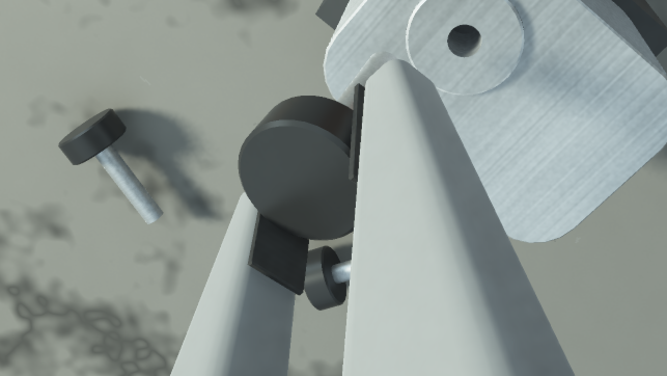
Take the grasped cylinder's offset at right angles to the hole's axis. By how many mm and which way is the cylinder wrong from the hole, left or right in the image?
11.4 mm left
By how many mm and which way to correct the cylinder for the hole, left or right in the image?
11.4 mm right
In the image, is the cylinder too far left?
Yes
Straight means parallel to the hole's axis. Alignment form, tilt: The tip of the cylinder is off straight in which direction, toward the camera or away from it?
The tip is off straight by 9° toward the camera.
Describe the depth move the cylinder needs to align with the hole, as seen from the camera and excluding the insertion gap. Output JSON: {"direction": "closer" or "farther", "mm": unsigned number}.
{"direction": "closer", "mm": 1.1}
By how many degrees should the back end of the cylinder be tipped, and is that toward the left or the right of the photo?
12°, toward the right.
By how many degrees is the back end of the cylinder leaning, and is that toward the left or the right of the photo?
12°, toward the left.
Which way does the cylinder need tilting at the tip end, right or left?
Left
